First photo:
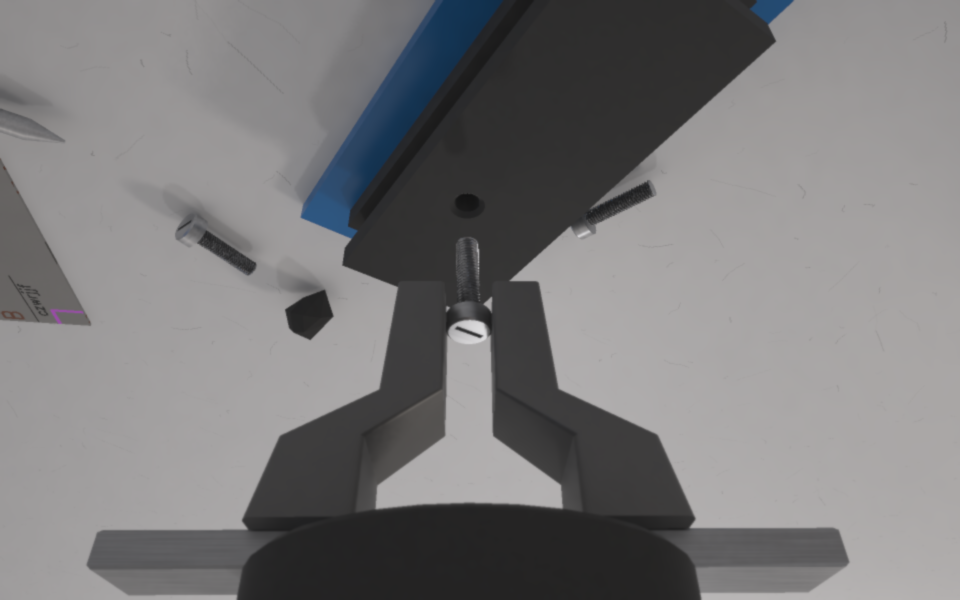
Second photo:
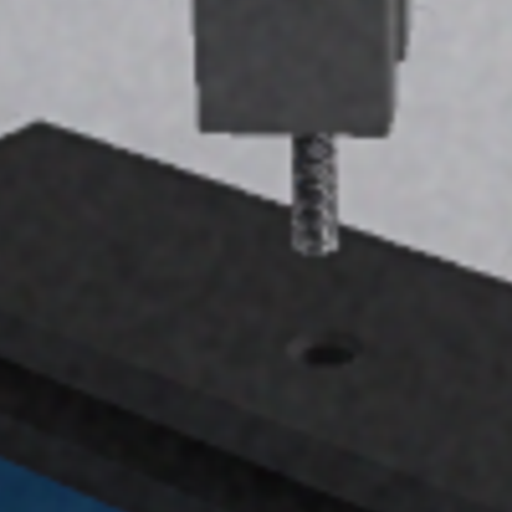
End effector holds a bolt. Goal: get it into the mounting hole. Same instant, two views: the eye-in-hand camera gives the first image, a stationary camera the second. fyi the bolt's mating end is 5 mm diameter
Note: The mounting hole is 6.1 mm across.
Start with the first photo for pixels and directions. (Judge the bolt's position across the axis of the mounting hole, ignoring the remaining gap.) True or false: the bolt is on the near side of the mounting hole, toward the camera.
True
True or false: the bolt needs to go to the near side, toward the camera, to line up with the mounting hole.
False
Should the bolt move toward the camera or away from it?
away
